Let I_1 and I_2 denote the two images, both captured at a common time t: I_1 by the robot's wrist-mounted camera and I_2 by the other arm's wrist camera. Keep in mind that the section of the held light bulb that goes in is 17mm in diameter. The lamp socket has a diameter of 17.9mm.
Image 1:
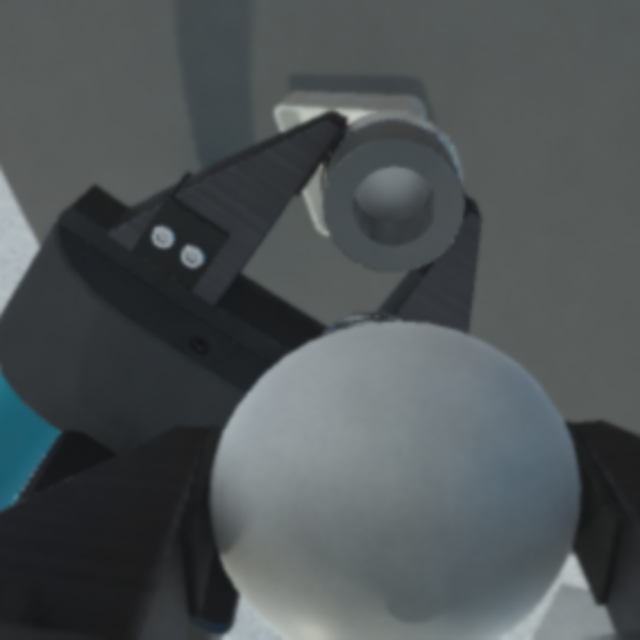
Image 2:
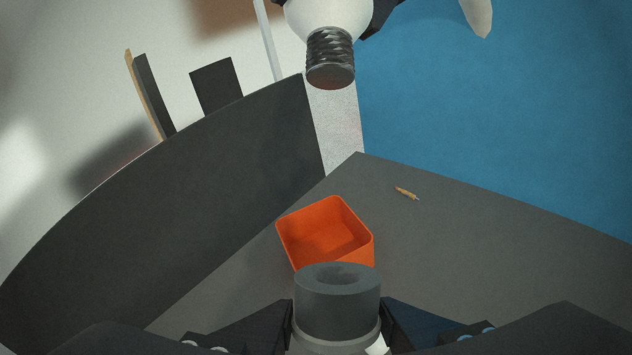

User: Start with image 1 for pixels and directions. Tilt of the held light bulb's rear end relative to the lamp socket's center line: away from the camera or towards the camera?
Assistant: towards

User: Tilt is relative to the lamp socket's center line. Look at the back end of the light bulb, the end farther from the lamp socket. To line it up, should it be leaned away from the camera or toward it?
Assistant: Away

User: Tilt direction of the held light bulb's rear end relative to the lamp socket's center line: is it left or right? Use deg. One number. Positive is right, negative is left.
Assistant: 5

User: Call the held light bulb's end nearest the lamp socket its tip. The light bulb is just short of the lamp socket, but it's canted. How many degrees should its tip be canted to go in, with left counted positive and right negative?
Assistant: -5°

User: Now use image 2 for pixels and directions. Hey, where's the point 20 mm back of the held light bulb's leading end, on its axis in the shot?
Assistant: (329, 36)

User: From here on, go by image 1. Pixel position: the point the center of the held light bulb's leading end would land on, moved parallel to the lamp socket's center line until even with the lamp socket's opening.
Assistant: (367, 220)

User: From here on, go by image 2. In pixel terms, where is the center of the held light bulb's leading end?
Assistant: (330, 78)

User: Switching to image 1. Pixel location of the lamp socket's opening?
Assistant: (394, 207)

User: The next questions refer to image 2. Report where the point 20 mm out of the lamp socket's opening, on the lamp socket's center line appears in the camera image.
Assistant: (338, 219)

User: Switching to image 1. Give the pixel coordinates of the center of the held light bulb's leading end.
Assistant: (367, 363)

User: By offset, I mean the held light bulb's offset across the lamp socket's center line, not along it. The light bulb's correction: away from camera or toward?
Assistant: Toward the camera.

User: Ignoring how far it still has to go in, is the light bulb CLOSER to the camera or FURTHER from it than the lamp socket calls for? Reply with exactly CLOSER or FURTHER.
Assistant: FURTHER

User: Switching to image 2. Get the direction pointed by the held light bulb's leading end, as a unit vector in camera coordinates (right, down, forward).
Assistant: [0.00, 0.99, -0.15]

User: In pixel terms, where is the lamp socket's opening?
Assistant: (337, 274)

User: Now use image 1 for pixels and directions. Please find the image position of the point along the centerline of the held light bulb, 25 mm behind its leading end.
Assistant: (383, 439)

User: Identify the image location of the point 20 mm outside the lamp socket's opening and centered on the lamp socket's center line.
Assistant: (397, 238)

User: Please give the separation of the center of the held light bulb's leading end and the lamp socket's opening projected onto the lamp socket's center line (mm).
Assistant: 67

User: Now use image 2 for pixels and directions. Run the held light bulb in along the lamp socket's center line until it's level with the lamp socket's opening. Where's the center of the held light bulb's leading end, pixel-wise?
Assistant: (329, 281)

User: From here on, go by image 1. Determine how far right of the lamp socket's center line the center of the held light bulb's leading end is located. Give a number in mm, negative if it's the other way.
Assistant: -6

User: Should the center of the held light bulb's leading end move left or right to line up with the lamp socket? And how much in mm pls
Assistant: 6 mm right
